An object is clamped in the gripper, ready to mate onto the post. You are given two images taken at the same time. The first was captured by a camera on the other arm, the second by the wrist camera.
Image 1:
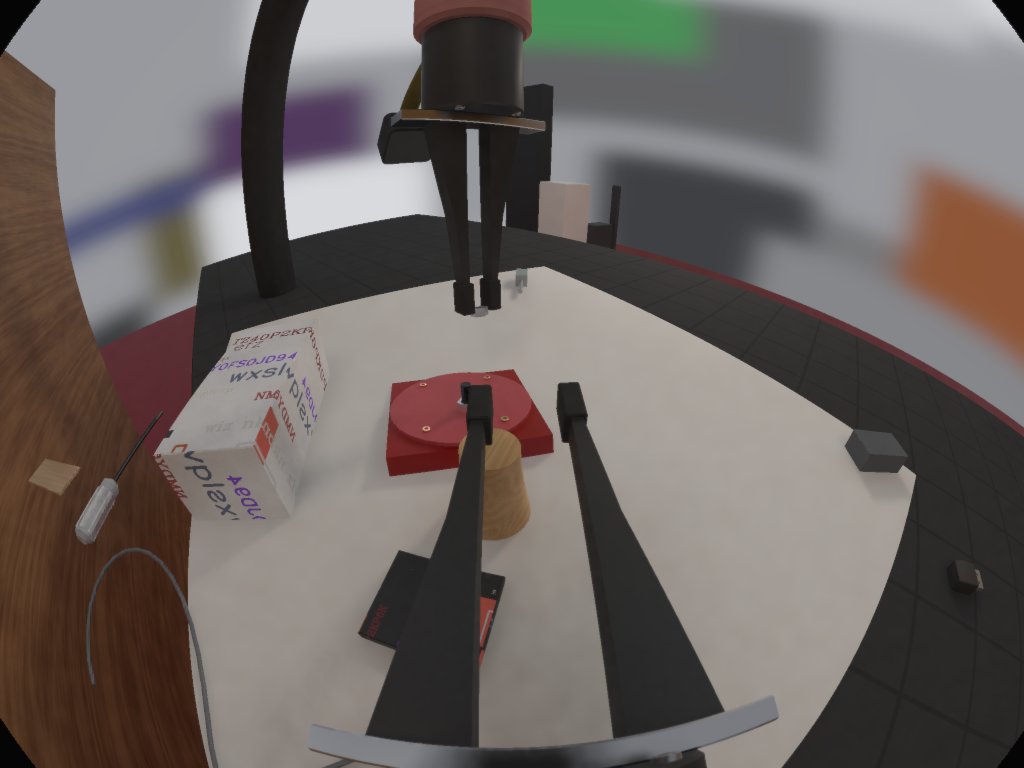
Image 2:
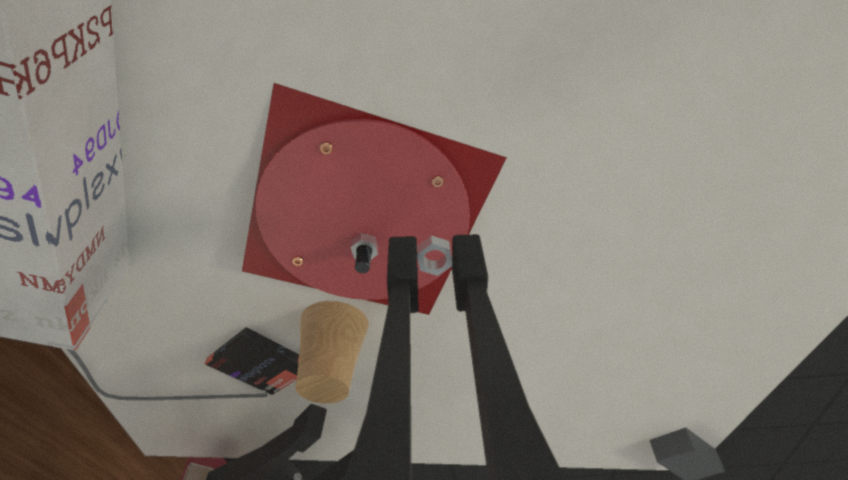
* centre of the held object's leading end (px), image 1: (479, 315)
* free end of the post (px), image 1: (465, 383)
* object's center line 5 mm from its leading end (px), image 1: (478, 307)
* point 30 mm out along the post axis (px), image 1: (461, 331)
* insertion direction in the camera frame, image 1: [0.01, 0.89, 0.45]
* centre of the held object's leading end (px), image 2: (434, 251)
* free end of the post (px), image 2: (362, 268)
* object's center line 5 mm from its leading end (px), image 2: (434, 259)
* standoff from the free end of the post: 27.4 mm
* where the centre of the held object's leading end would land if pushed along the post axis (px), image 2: (430, 203)
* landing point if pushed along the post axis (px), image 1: (481, 357)

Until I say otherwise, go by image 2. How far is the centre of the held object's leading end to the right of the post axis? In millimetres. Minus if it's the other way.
23.8

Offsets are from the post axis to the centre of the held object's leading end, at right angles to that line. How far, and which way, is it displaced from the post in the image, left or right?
23.8 mm right

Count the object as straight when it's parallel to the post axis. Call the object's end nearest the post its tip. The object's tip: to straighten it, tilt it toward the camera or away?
Toward, by 7°.

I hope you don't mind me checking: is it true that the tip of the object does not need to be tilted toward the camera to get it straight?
No

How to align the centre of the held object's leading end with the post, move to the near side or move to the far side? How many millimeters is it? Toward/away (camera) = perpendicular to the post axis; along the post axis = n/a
far side, 30.0 mm

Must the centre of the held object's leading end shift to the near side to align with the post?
no
